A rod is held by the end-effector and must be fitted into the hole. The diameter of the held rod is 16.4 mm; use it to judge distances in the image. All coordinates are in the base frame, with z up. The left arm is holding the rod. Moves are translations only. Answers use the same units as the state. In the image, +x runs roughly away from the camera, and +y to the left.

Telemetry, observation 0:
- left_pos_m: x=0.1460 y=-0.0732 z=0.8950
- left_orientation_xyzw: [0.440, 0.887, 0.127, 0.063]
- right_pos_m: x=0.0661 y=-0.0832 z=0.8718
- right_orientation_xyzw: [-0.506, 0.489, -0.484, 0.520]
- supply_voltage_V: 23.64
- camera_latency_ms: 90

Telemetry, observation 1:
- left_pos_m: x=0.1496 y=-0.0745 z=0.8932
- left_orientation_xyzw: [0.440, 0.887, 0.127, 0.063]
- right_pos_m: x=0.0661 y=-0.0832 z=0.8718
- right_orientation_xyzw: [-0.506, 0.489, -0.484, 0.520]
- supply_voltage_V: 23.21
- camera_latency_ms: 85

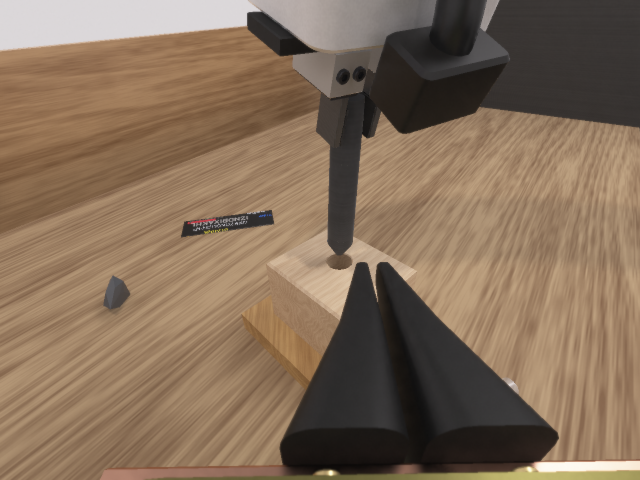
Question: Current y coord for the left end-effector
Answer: -0.0745 m
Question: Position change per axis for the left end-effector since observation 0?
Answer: x=0.0036 y=-0.0013 z=-0.0018
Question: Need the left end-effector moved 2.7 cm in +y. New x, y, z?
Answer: x=0.1496 y=-0.0475 z=0.8932
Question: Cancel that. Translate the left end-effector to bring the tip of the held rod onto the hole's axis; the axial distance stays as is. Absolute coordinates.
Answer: x=0.1495 y=-0.0746 z=0.8932
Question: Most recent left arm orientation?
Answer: [0.440, 0.887, 0.127, 0.063]
